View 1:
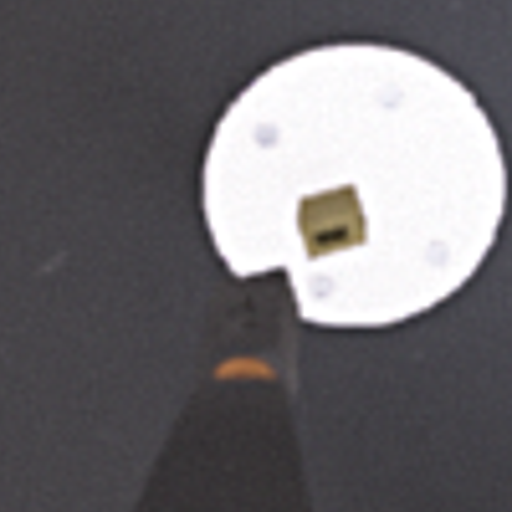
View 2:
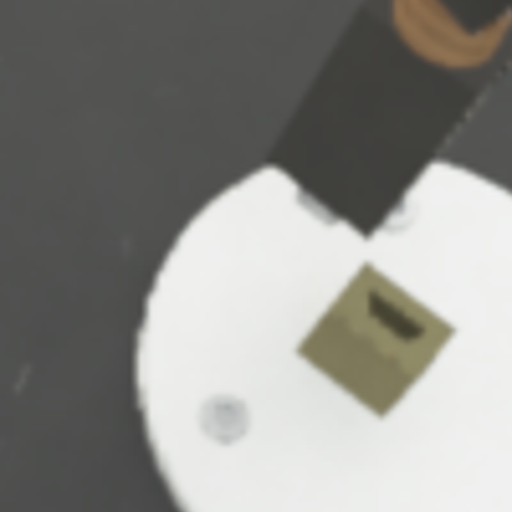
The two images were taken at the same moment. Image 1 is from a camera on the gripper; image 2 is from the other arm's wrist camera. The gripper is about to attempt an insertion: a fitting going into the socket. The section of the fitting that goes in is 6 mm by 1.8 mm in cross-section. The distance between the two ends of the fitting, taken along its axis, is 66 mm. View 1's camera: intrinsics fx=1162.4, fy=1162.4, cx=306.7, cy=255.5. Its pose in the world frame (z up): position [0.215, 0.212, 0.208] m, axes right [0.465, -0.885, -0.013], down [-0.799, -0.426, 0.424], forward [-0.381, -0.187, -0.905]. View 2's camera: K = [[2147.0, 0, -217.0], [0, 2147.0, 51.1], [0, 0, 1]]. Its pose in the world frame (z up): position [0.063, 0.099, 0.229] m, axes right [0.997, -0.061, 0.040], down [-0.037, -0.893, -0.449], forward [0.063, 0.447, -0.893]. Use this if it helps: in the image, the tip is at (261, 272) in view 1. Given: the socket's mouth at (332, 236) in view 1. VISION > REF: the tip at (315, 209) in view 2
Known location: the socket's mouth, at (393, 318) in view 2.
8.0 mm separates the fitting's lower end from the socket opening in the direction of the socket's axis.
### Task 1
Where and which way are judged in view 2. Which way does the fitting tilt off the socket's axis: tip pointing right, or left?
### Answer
Left
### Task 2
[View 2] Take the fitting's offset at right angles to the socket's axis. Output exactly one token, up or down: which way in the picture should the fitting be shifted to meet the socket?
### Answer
down
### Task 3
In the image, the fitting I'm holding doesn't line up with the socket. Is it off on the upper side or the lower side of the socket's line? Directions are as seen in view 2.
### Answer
upper
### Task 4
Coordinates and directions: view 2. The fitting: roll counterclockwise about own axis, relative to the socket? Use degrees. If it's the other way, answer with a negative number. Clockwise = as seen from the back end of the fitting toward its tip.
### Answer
-2
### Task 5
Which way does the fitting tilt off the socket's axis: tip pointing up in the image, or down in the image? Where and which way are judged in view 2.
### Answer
Down
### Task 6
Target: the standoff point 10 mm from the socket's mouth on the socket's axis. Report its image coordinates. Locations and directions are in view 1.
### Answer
(332, 260)
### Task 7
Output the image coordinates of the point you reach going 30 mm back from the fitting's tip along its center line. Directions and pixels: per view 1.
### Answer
(249, 352)
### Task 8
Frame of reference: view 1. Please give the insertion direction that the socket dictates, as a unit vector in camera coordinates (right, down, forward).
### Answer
[0.01, -0.42, 0.91]
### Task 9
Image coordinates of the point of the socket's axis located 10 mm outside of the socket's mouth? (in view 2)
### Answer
(422, 284)
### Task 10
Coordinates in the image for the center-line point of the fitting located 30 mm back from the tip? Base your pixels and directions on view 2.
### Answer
(408, 74)
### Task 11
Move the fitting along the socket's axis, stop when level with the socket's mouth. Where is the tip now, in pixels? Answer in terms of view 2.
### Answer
(295, 238)
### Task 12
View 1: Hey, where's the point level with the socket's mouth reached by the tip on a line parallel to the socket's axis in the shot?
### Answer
(263, 253)
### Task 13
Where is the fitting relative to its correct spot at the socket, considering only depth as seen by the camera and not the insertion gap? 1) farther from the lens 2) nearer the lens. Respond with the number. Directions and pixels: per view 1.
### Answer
1
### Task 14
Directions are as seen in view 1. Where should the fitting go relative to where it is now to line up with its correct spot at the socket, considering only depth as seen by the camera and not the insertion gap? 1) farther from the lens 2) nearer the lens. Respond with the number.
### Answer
2
